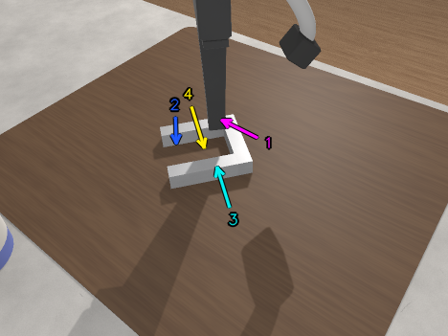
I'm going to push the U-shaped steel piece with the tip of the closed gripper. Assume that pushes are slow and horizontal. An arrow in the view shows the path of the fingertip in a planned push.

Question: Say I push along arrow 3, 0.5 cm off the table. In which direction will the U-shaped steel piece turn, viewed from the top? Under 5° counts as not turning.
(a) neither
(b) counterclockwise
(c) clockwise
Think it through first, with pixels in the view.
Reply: The push goes from (229, 206) to (217, 167).
In the view, it goes mostly up.
The center of mass is at (211, 147).
The push's line passes through the center of mass.
Pushing up, through the center of mass, slides it with almost no turn.
Answer: a
